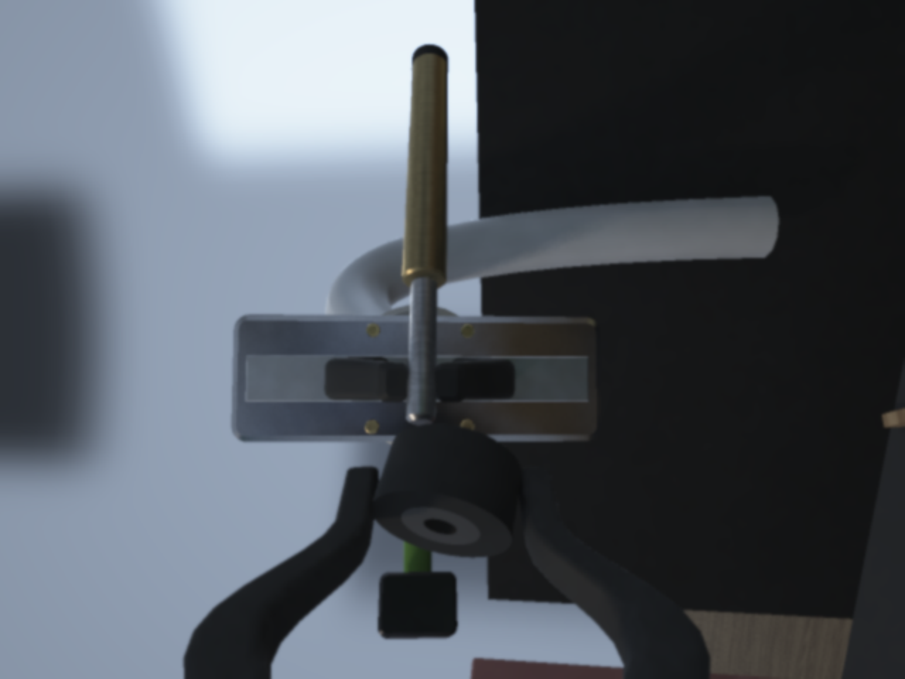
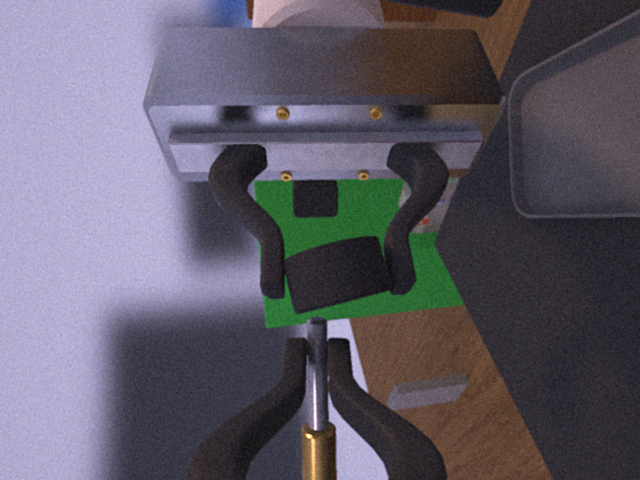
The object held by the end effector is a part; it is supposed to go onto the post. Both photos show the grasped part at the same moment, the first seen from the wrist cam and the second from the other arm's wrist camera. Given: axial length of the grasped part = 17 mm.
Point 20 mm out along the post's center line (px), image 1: [418, 507]
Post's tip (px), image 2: [316, 318]

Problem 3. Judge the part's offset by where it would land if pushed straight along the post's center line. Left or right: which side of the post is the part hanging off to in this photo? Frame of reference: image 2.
right

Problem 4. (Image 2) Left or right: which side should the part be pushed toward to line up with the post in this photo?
left
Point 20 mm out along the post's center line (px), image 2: [315, 261]
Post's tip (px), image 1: [420, 422]

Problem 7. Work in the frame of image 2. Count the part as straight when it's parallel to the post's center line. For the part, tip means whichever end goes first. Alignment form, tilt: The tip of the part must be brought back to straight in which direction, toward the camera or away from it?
The tip must be brought back 15° away from the camera.

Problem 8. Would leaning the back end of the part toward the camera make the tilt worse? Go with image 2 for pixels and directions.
No
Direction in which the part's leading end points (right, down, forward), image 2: [0.25, 0.95, -0.18]
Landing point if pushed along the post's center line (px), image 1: [456, 431]
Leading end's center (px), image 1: [456, 459]
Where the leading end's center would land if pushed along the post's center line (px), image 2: [344, 324]
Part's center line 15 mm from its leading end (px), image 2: [332, 258]
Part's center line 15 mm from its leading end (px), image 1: [442, 516]
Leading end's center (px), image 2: [344, 302]

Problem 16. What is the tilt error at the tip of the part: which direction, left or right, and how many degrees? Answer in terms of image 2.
Right, 14°

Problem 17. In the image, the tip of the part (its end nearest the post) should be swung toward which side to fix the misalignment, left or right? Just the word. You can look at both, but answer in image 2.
left
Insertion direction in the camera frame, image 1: [0.00, -0.91, 0.42]
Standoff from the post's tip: 7 mm
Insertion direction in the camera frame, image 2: [0.02, 1.00, 0.09]

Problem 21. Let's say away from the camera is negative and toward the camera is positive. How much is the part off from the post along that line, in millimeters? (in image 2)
+7 mm

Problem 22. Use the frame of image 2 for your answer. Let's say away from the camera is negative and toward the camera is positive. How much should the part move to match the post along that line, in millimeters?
-7 mm
